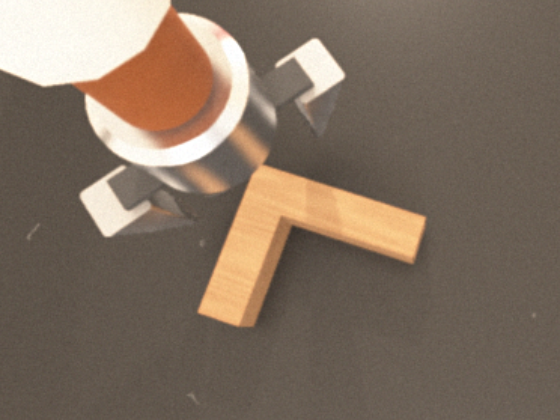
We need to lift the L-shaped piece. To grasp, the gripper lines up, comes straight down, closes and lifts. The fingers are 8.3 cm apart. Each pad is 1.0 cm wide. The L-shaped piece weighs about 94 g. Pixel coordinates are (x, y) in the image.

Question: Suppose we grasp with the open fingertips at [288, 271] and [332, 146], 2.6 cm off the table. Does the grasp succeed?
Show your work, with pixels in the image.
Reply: Way in: clear.
The fingers overlap it by 0.8 cm from their tips.
Width at the pads: 2.5 cm
Once gripped, the pads press on it head-on.
Weight: about 94 g
Center of mass: [302, 234], 1.9 cm horizontally from the middle of where it's gripped
The pads can hold that.
Answer: Yes.
